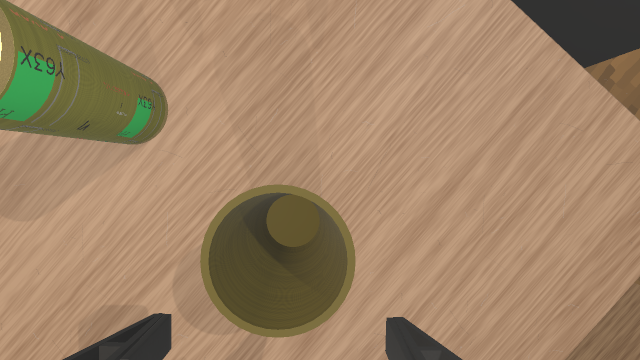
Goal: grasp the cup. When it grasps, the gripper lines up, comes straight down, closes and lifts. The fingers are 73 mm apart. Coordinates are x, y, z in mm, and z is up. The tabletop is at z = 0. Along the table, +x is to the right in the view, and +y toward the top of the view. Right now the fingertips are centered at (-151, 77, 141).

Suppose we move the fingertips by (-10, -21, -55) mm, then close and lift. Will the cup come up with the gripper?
No.

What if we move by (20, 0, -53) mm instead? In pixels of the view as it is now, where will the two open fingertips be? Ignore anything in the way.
(256, 278) and (401, 280)

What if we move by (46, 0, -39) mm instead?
(308, 288) and (466, 290)

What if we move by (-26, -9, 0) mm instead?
(96, 356) and (310, 359)
